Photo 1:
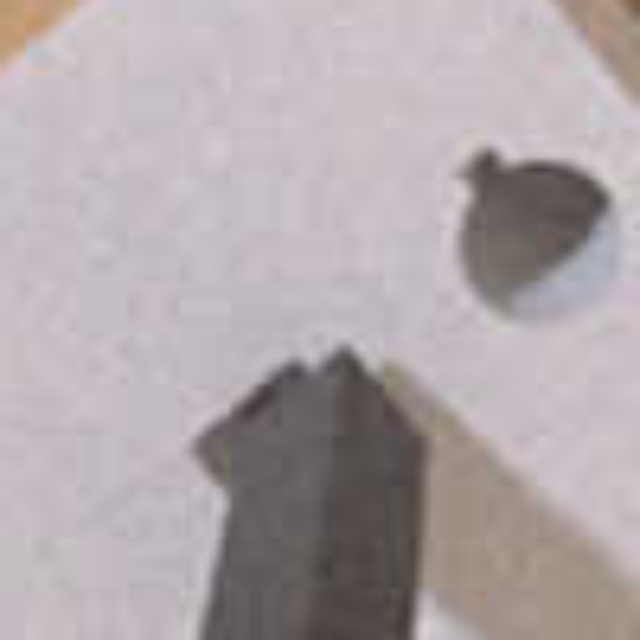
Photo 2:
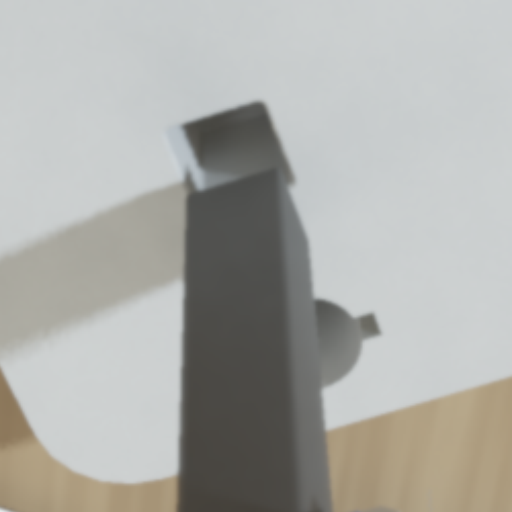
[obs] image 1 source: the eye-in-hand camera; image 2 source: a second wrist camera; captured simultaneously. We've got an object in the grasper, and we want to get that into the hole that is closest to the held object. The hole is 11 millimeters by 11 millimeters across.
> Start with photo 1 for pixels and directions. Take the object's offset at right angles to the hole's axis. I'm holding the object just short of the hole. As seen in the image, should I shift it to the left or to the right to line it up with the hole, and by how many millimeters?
To the left, 3.5 mm

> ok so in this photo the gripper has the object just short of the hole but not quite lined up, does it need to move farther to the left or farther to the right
farther to the left

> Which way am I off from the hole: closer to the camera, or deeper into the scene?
Closer to the camera.
